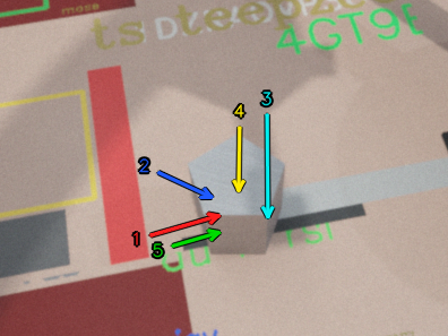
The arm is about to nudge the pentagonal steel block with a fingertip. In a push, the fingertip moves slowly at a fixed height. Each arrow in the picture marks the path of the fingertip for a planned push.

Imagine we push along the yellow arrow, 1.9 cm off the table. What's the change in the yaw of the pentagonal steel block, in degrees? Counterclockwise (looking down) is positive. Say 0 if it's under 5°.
0

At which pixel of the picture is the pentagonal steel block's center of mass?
[237, 200]

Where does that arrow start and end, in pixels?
From [239, 127] to [238, 190]
